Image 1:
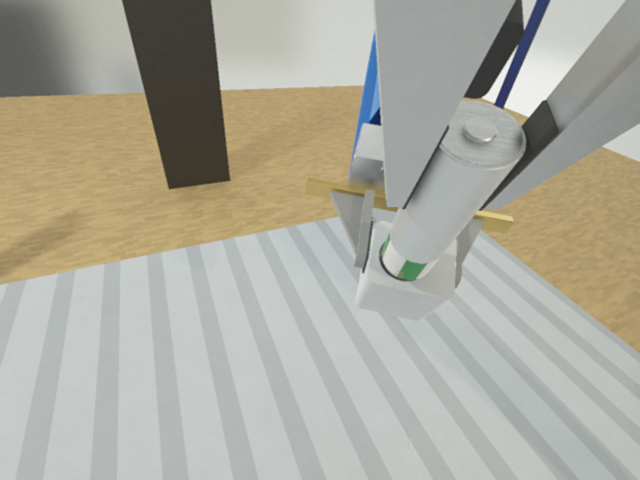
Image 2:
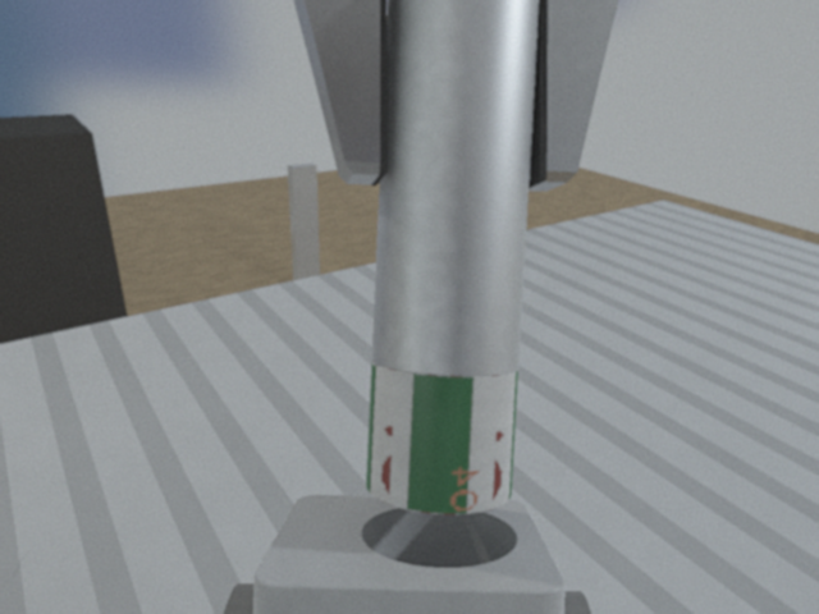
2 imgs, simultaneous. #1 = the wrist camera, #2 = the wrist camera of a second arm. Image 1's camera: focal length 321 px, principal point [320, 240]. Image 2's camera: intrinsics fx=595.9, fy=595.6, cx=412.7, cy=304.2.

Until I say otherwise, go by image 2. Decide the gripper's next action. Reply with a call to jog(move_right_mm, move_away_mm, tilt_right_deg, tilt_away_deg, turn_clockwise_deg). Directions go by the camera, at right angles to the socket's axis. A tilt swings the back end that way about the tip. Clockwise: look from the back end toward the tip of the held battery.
jog(0.2, -1.9, -2, 1, 0)
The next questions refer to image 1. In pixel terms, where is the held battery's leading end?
[406, 256]
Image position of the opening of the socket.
[403, 257]
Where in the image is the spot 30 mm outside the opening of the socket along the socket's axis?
[424, 225]
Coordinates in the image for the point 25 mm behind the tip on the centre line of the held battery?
[423, 228]
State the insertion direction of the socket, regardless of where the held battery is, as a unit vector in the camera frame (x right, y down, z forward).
[-0.01, 0.43, 0.90]
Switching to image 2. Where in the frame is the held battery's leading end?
[438, 488]
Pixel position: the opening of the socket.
[438, 532]
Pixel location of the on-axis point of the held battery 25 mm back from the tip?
[446, 316]
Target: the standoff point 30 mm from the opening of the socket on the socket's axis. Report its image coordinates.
[443, 320]
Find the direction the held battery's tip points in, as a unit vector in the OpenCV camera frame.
[-0.05, 1.00, 0.03]
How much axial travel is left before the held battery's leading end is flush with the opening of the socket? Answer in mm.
6 mm
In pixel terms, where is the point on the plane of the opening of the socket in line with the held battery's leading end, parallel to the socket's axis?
[437, 527]
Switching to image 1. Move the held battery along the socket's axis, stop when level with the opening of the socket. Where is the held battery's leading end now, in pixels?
[403, 261]
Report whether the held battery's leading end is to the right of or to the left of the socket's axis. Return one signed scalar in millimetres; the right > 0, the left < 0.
0
